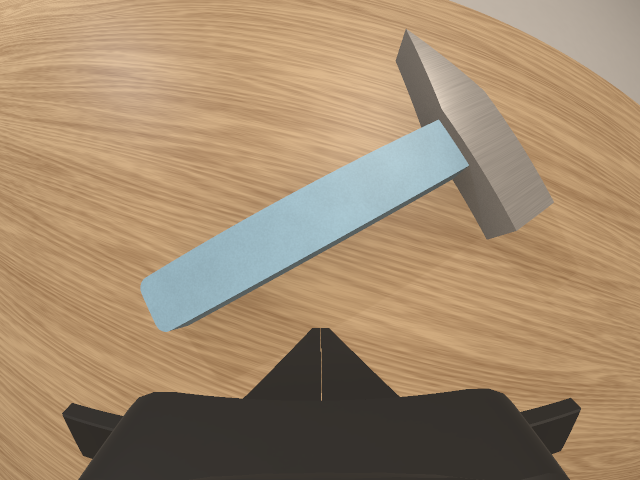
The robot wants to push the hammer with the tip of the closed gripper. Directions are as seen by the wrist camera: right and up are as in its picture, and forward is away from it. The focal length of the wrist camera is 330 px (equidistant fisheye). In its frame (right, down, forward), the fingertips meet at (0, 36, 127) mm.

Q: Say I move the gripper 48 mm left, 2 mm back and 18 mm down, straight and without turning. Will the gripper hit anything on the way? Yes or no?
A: No

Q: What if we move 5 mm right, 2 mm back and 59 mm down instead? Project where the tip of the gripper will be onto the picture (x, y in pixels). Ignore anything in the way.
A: (332, 454)

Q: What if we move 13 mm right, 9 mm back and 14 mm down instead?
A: (355, 373)

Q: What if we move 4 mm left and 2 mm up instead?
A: (311, 327)
